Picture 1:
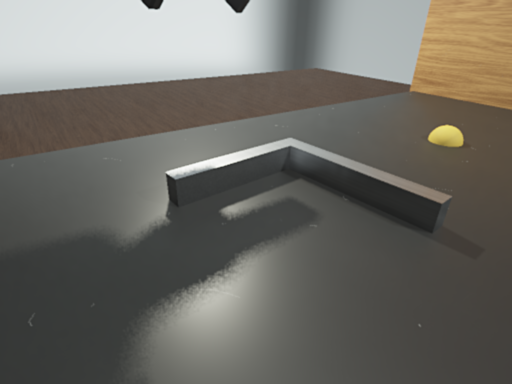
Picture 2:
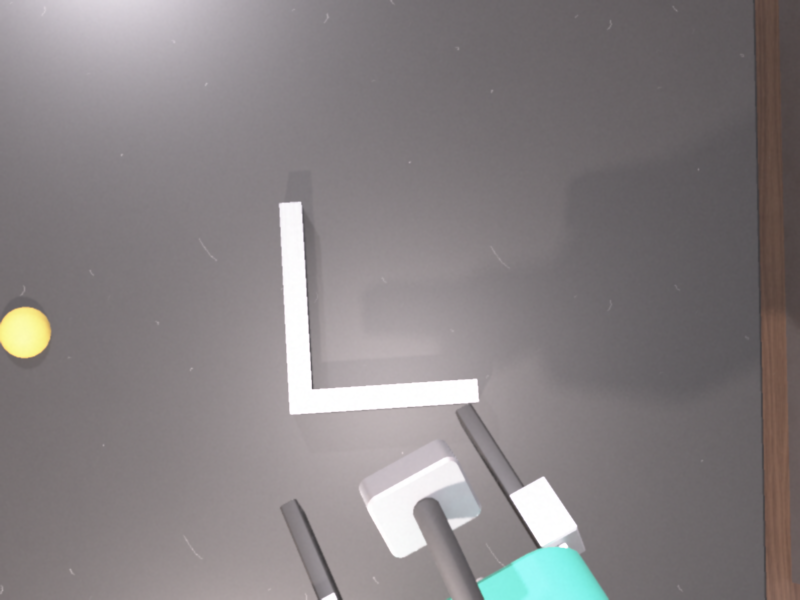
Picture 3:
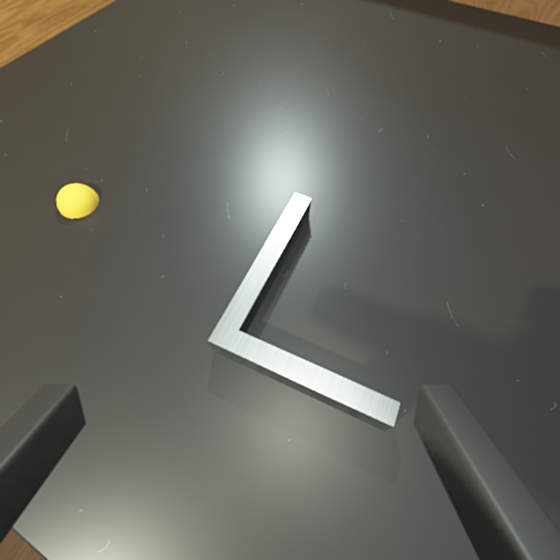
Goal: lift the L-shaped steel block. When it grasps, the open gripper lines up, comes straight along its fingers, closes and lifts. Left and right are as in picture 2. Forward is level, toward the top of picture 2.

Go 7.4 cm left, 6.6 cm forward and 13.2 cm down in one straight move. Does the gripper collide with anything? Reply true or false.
true
